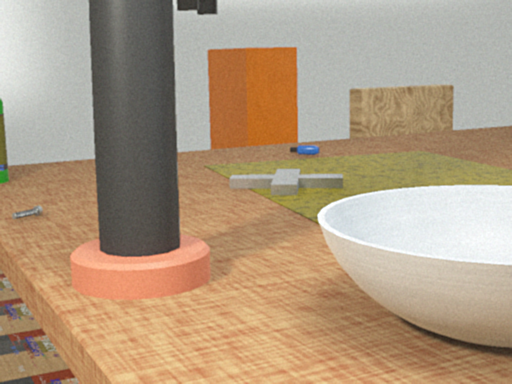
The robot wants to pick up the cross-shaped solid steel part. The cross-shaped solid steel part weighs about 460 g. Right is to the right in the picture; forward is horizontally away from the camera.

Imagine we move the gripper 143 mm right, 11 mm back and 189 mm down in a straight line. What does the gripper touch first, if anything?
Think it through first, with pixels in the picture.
Path of the gripper's tip: (198, 12) to (339, 193)
Height above the table: 186 mm to -3 mm
After 221 mm, a finger hits the cross-shaped solid steel part at (323, 175).
Answer: The cross-shaped solid steel part
